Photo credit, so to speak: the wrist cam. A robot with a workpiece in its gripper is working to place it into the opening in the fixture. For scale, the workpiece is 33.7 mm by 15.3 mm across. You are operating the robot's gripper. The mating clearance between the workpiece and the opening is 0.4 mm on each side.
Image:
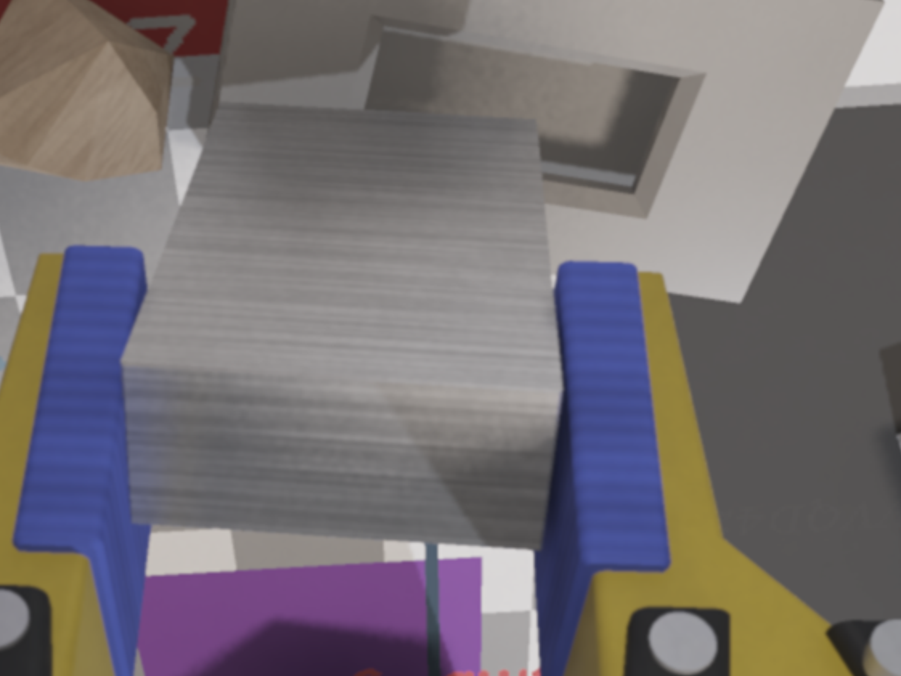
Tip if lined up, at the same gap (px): (526, 173)
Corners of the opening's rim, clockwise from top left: (384, 34), (683, 85), (636, 203), (354, 158)
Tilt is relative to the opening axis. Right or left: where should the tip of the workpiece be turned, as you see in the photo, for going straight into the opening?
left
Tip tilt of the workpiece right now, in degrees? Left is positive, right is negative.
-4°
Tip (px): (374, 176)
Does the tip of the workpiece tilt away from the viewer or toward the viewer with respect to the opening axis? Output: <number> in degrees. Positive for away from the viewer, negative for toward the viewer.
11
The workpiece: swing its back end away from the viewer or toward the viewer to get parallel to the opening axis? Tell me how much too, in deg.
11° away
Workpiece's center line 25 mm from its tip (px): (360, 280)
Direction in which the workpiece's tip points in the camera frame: [0.08, -0.55, 0.83]
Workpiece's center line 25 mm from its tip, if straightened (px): (385, 320)
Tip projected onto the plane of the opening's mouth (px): (370, 126)
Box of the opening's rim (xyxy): [354, 34, 683, 203]
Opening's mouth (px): (516, 122)
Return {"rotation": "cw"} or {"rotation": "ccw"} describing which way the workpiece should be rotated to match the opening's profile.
{"rotation": "cw"}
